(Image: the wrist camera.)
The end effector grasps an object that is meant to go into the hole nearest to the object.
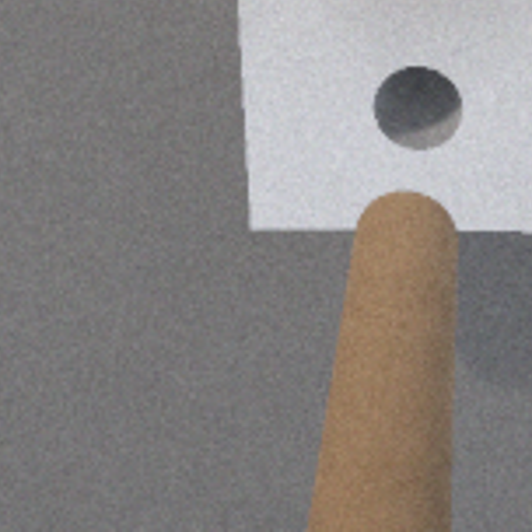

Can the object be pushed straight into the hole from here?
Yes. It's lined up and straight, so push it straight in.
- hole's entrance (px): (417, 108)
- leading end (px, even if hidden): (406, 234)
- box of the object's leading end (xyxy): [364, 194, 449, 273]
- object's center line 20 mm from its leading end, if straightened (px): (383, 493)
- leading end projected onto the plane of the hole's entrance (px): (418, 107)
